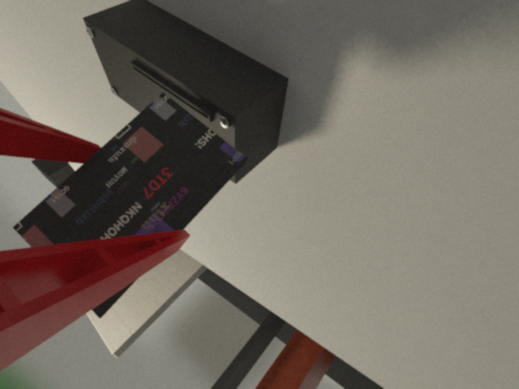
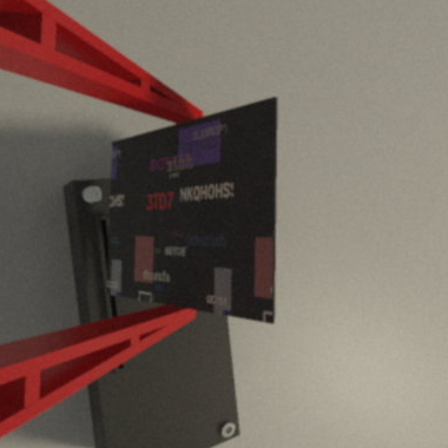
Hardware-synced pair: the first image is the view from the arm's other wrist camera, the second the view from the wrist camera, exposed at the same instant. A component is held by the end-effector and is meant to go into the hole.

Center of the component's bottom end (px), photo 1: (204, 124)
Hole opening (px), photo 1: (168, 90)
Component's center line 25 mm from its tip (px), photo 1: (165, 162)
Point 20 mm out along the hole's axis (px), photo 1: (134, 110)
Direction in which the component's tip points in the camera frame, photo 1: [0.64, -0.73, 0.23]
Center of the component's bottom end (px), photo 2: (110, 217)
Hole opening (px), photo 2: (112, 294)
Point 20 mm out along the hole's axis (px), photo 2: (123, 303)
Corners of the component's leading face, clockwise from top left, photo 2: (111, 145), (114, 146), (109, 289), (106, 289)
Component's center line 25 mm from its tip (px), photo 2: (146, 215)
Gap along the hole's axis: 3 mm
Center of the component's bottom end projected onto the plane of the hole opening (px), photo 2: (109, 217)
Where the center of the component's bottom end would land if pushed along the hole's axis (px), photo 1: (208, 121)
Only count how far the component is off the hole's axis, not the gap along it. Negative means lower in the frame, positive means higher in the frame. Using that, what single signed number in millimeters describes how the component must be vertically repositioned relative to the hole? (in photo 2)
-28 mm
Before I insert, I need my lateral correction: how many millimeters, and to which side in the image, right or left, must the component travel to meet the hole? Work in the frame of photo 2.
1 mm, right
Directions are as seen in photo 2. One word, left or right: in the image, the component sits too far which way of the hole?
left
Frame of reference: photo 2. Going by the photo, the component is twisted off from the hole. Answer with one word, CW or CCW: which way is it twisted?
CW
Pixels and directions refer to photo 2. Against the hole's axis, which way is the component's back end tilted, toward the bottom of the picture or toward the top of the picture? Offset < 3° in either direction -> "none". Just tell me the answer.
none
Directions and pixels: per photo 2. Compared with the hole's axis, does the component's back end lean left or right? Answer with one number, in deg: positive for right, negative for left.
15
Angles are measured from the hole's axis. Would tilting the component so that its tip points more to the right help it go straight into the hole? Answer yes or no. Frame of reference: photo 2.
yes
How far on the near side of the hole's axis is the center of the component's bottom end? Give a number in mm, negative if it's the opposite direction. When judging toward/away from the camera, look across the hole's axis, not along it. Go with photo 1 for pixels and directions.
18
